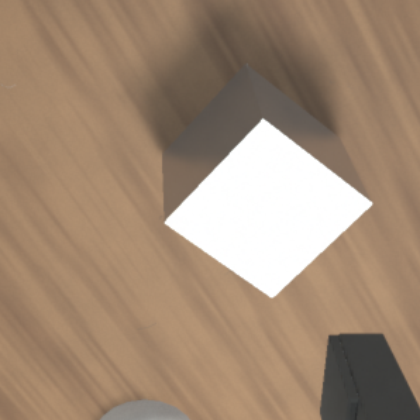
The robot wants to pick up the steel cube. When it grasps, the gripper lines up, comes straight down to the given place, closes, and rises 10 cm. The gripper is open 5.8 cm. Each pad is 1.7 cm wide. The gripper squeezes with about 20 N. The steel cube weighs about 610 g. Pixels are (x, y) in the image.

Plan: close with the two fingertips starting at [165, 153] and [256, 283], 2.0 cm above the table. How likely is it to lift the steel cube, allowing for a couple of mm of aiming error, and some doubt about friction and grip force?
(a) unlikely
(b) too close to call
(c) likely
b
